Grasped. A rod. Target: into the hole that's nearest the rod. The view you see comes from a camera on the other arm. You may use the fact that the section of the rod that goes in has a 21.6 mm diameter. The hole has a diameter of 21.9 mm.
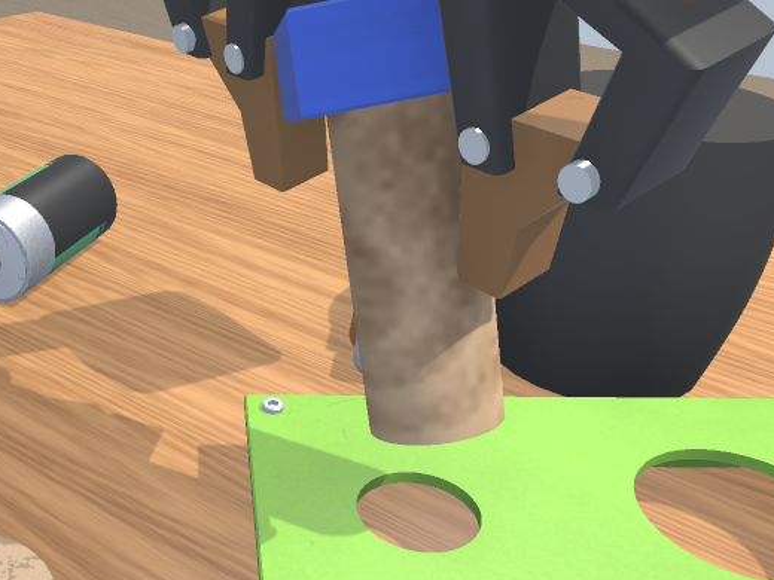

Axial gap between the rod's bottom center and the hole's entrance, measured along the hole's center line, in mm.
19 mm
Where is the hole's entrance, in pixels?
[418, 510]
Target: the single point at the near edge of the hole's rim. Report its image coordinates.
[410, 550]
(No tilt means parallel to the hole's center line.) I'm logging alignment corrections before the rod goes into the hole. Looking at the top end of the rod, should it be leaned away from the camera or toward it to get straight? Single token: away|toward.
toward
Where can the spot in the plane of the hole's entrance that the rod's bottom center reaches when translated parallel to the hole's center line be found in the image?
[418, 510]
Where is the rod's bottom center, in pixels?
[436, 421]
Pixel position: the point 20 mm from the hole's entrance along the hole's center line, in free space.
[437, 416]
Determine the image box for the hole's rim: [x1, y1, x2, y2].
[356, 472, 481, 552]
